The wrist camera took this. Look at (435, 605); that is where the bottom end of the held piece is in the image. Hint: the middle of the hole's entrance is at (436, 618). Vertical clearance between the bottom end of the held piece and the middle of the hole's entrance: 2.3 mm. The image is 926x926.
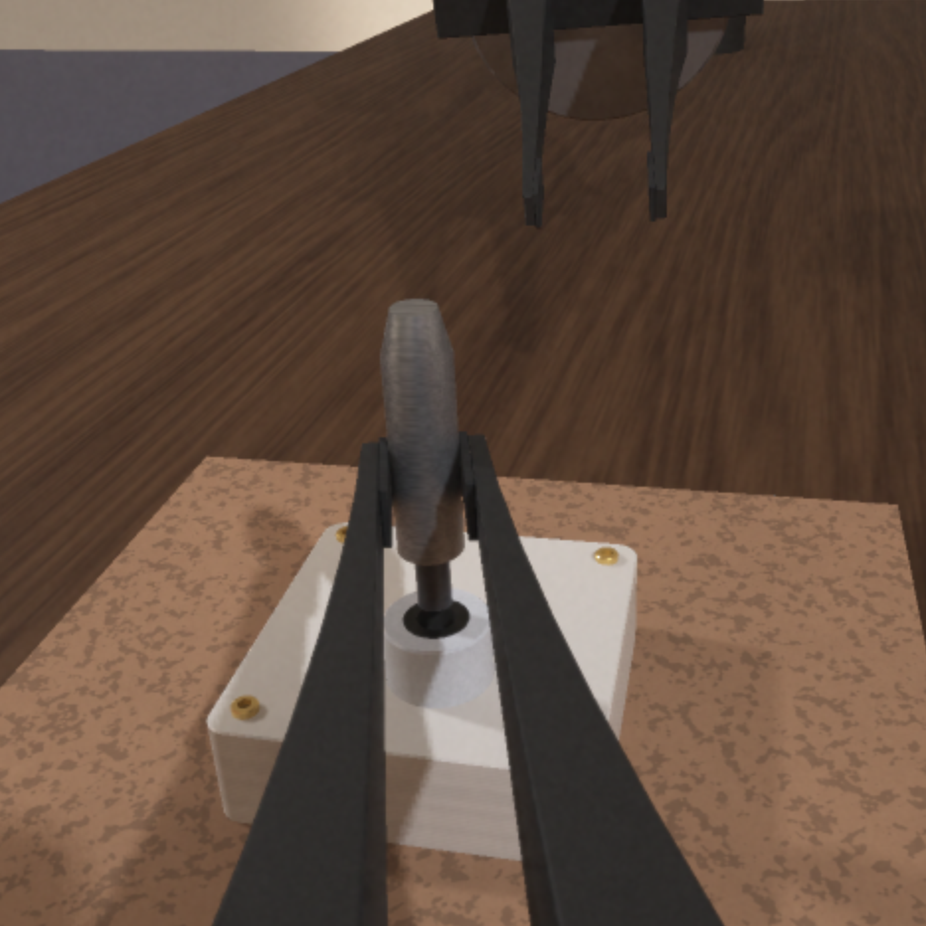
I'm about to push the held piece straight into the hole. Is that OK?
Yes. It's lined up and straight, so guide it straight in.
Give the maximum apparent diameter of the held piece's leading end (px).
24 px
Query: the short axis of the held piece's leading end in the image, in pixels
14 px
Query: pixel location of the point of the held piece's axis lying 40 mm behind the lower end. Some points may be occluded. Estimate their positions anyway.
(418, 373)
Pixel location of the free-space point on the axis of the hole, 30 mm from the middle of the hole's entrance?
(424, 450)
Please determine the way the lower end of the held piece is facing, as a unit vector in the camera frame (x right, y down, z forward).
[0.04, 0.89, 0.44]
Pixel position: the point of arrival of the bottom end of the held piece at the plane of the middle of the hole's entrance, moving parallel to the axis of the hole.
(436, 617)
